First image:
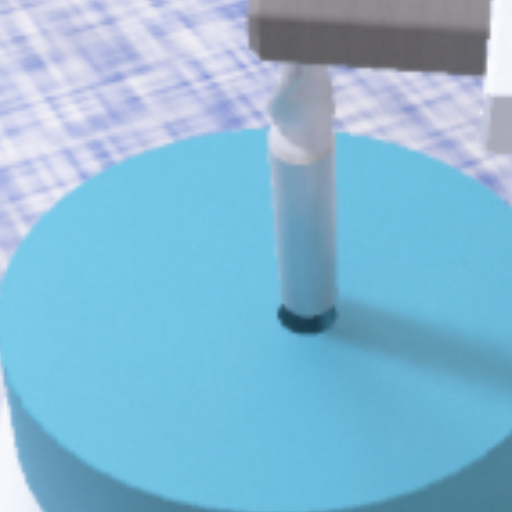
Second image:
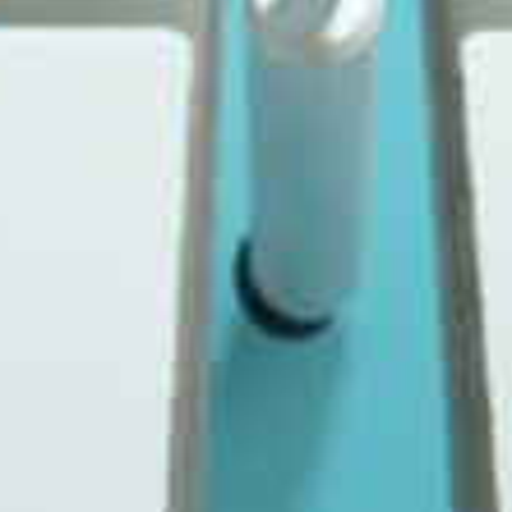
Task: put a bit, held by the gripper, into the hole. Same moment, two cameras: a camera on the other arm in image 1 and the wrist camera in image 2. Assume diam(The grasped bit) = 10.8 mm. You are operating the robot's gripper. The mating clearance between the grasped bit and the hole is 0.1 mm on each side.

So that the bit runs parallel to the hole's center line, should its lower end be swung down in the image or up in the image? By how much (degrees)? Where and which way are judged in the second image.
0°
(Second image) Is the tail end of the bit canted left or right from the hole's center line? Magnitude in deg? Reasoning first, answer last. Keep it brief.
Lower end at (308, 260)
30 mm back along its center line: (310, 105)
If it were straight, that would be at (404, 112)
The difference has a component of 90.7 px left
At about 11.62 px/mm, that's 90.7 / 11.62 = 7.8 mm
Its tail end leans asin(7.8 / 30) = 15° that way, so its lower end points right
Final answer: Left, 15°
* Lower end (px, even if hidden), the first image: (308, 294)
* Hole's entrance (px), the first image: (307, 314)
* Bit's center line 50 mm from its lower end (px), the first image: (300, 126)
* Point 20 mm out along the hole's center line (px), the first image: (308, 233)
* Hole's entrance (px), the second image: (288, 276)
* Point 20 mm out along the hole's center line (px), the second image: (347, 184)
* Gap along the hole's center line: 4.4 mm
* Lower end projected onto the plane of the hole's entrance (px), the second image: (295, 279)
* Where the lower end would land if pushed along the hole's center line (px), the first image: (308, 312)
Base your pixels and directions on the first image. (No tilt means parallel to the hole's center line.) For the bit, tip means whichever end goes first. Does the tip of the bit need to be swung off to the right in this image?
No.
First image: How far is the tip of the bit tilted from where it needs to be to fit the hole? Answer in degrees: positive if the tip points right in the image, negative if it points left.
+2°
